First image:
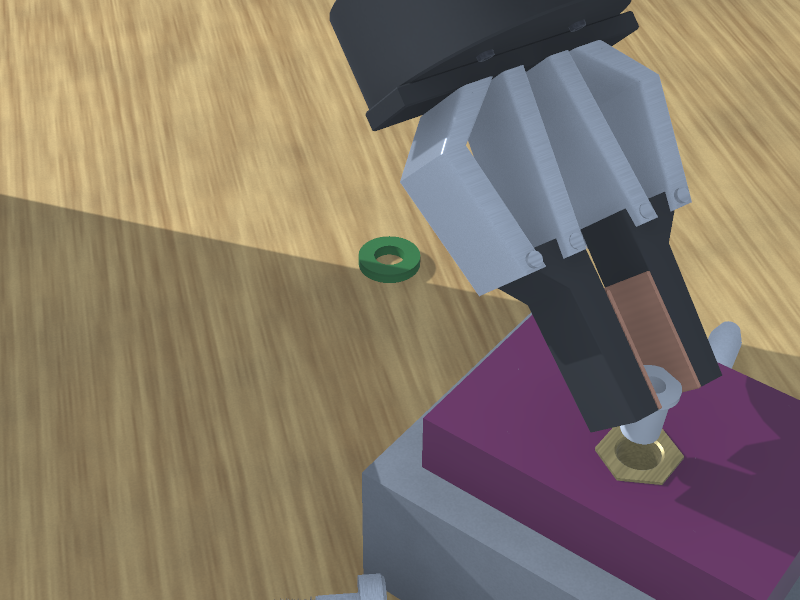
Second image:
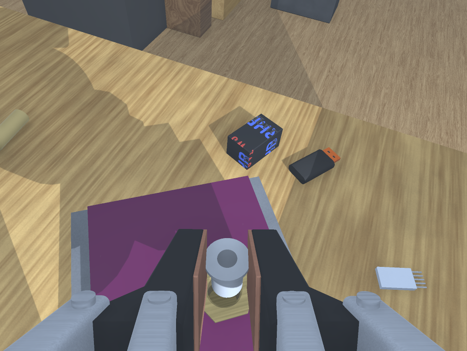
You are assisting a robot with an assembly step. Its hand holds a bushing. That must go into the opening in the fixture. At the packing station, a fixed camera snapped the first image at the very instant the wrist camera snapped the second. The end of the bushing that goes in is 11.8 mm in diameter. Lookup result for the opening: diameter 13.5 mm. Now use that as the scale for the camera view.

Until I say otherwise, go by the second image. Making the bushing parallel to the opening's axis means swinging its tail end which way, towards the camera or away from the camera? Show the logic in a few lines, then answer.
If it were straight, the bushing would be seen about 20° from end-on
It's seen about 24° from end-on
Its tail end leans 24 - 20 = 4° away from the camera, so its leading end points towards the camera
=> Towards

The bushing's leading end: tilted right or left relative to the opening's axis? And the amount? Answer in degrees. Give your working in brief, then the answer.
Leading end at (227, 282)
10 mm back along its center line: (227, 270)
If it were straight, that would be at (228, 272)
The difference has a component of 1.7 px left
At about 2.79 px/mm, that's 1.7 / 2.79 = 0.6 mm
Its tail end leans asin(0.6 / 10) = 3° that way, so its leading end points right
=> Right, 3°

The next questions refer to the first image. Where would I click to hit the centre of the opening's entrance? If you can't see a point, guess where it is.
(639, 451)

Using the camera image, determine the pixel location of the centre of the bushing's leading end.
(640, 429)

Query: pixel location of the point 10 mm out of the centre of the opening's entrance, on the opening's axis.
(643, 428)

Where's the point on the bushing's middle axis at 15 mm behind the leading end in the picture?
(651, 393)

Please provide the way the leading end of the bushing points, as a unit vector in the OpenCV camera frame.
[-0.09, 0.74, 0.67]

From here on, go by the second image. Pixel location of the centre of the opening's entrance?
(224, 288)

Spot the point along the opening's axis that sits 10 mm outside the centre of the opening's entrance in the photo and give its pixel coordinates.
(225, 279)

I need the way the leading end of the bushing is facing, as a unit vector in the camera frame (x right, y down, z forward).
[-0.02, 0.67, 0.74]

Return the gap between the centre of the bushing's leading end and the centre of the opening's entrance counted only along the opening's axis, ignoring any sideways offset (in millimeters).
9.4 mm

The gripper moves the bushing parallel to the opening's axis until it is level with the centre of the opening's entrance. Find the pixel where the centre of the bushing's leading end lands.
(225, 290)

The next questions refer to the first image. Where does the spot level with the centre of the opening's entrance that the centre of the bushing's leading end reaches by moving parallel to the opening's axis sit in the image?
(636, 451)

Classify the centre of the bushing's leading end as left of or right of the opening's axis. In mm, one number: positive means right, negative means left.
-1.0

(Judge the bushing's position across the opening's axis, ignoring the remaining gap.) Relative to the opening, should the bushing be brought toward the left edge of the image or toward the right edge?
It should be brought toward the right edge.

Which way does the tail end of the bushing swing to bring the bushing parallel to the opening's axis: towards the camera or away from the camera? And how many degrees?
0°
